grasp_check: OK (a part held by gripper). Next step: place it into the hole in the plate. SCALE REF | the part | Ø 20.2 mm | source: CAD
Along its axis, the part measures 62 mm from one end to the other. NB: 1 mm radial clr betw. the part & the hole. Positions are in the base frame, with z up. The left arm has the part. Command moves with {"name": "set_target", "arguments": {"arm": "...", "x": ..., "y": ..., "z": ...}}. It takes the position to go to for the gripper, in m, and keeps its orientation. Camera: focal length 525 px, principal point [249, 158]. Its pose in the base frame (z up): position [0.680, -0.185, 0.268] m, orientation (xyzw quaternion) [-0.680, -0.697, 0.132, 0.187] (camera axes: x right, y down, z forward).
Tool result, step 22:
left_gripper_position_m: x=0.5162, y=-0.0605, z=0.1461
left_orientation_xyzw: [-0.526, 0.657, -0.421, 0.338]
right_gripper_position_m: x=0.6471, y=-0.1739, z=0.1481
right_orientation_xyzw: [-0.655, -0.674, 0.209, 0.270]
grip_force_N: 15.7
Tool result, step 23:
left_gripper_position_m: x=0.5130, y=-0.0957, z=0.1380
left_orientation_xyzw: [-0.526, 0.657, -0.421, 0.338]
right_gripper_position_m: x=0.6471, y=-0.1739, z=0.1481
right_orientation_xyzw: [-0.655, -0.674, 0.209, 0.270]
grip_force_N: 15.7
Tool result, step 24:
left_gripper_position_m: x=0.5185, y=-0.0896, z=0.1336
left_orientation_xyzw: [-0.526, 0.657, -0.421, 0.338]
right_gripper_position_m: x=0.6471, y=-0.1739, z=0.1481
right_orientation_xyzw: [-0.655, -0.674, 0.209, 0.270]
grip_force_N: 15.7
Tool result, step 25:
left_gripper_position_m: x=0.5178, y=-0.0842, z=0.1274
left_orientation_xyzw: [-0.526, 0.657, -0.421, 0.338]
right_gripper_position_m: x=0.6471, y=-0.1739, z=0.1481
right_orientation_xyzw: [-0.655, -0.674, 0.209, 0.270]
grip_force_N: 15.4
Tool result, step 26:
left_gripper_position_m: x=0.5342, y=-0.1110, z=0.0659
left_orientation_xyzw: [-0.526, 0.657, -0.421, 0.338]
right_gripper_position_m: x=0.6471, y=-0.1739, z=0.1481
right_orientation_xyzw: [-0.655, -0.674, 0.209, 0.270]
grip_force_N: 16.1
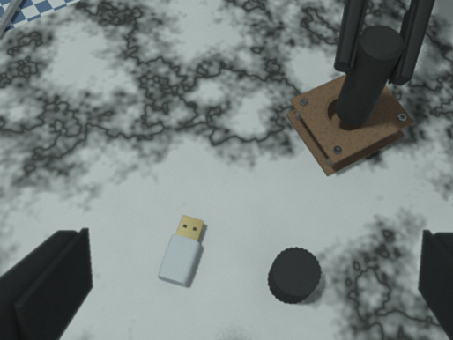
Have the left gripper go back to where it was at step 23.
{"name": "set_target", "arguments": {"arm": "left", "x": 0.5130, "y": -0.0957, "z": 0.1380}}
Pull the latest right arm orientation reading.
[-0.655, -0.674, 0.209, 0.270]
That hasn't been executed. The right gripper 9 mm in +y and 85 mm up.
{"name": "set_target", "arguments": {"arm": "right", "x": 0.6471, "y": -0.1649, "z": 0.2331}}
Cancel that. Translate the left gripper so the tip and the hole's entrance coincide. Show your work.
Now at x=0.5342, y=-0.1110, z=0.0659
Move by x=-0.0007, y=-0.0022, z=-0.0027
x: 0.5342 - 0.0007 = 0.5335
y: -0.1110 - 0.0022 = -0.1132
z: 0.0659 - 0.0027 = 0.0632
=> {"name": "set_target", "arguments": {"arm": "left", "x": 0.5335, "y": -0.1132, "z": 0.0632}}
